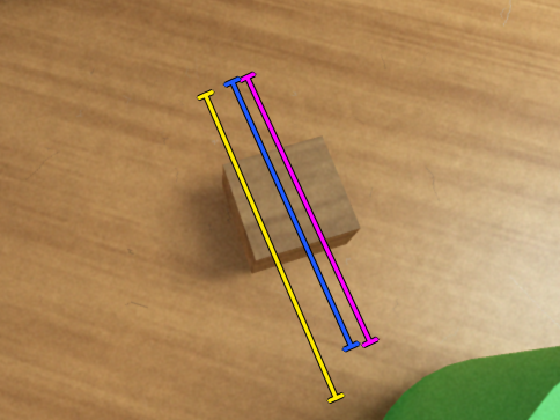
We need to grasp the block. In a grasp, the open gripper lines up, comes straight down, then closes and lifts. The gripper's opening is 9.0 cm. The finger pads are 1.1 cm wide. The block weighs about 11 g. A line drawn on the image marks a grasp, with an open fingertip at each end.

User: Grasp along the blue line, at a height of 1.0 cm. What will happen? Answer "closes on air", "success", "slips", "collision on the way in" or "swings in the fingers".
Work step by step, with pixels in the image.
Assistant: Open fingertips: (232, 81) and (351, 346)
Way in: clear.
The fingers overlap it by 0.8 cm from their tips.
Width at the pads: 3.0 cm
Once gripped, the pads press on it head-on.
Weight: about 11 g
Center of mass: (286, 205), 0.0 cm horizontally from the middle of where it's gripped
The pads can hold that.
Answer: success
